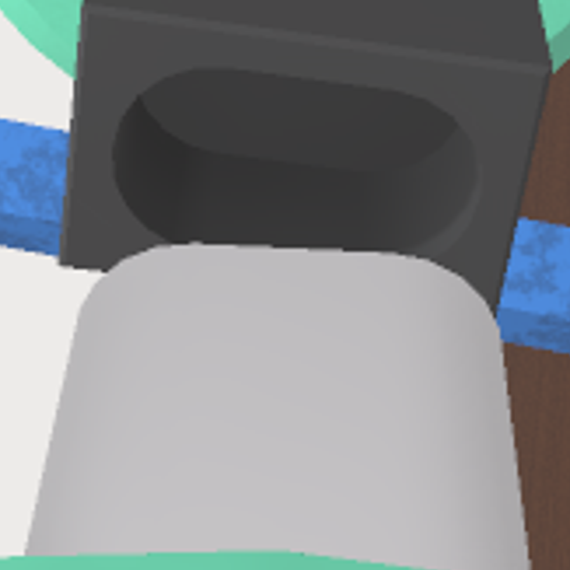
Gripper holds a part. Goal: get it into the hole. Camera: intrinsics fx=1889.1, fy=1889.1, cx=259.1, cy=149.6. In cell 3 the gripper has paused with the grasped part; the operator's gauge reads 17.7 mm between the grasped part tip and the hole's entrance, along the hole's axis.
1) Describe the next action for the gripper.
Twist the part 5° clockwise, as seen from its rear end. Then push it straight in.
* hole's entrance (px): [296, 173]
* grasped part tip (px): [287, 351]
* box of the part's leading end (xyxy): [76, 244, 500, 452]
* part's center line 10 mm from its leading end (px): [281, 482]
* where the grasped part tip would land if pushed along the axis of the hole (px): [296, 173]
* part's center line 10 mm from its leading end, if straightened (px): [281, 482]
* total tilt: 0°
